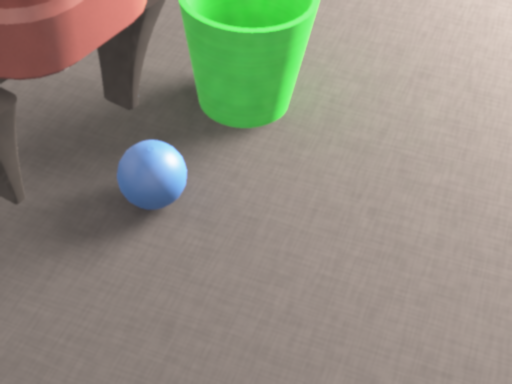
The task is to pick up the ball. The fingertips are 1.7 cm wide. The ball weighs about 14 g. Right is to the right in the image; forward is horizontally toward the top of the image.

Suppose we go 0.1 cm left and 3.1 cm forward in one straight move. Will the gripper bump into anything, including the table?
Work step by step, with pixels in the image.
Path of the gripper's tip: (67, 145) to (76, 100)
Height above the table: 6.8 cm to 6.8 cm
Nothing is in the way.
Answer: No.
